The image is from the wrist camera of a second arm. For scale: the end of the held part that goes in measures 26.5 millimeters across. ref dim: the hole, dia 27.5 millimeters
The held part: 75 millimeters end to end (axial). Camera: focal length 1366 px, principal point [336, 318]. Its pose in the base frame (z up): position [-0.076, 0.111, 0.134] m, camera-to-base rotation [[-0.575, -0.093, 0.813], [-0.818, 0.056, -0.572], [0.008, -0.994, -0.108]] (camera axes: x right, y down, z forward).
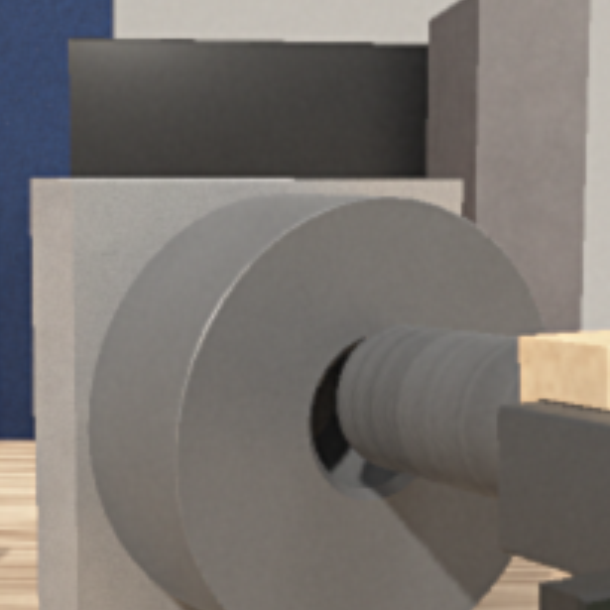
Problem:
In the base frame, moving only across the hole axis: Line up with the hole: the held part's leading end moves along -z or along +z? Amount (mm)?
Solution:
-z, 5.0 mm

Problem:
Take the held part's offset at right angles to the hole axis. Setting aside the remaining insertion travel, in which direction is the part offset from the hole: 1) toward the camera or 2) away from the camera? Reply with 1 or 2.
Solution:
1

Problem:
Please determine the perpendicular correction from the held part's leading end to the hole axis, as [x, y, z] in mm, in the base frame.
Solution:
[0.0, -0.2, -5.0]

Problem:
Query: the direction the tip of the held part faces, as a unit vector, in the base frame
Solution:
[1.00, -0.07, -0.04]

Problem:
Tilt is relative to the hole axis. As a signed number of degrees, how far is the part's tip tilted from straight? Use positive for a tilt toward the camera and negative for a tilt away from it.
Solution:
-5°

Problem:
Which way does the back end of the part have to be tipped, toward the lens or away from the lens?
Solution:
Away from the lens

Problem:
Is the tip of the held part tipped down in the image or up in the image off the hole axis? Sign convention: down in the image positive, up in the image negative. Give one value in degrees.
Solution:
1

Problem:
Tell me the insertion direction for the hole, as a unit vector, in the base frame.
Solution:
[1.00, 0.00, 0.00]
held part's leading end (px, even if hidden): [395, 395]
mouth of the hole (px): [377, 417]
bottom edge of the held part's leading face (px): [380, 458]
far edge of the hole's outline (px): [432, 430]
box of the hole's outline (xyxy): [317, 345, 434, 490]
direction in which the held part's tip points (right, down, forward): [-0.51, -0.06, 0.86]
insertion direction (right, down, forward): [-0.57, -0.09, 0.81]
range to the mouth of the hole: 25.7 cm
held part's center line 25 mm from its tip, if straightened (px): [485, 416]
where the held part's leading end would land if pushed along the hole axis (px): [377, 391]
